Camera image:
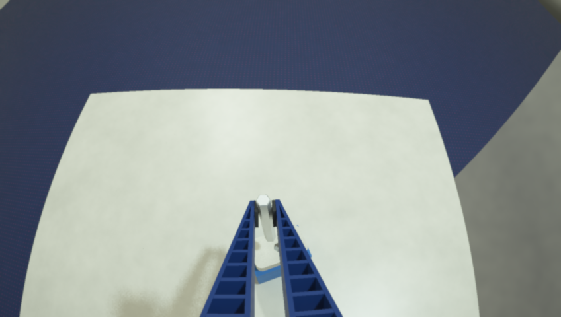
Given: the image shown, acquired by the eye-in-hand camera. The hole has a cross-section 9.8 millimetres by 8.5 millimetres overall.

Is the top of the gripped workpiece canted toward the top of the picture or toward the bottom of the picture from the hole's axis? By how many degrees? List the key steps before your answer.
Tip at (270, 237)
50 mm back along its center line: (265, 212)
If it were straight, that would be at (269, 216)
The difference has a component of 3.5 px toward the top of the picture
At about 1.37 px/mm, that's 3.5 / 1.37 = 2.6 mm
Its top leans asin(2.6 / 50) = 3° that way, so its tip points toward the bottom of the picture
Answer: 3° up
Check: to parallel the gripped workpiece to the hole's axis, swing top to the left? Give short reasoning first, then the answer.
Tip at (270, 237)
50 mm back along its center line: (265, 212)
If it were straight, that would be at (269, 216)
The difference has a component of 4.4 px to the left
At about 1.48 px/mm, that's 4.4 / 1.48 = 3.0 mm
Its top leans asin(3.0 / 50) = 3° that way, so its tip points to the right
Answer: no
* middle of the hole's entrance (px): (278, 247)
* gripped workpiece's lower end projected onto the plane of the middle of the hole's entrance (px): (270, 248)
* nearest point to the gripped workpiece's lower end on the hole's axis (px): (279, 236)
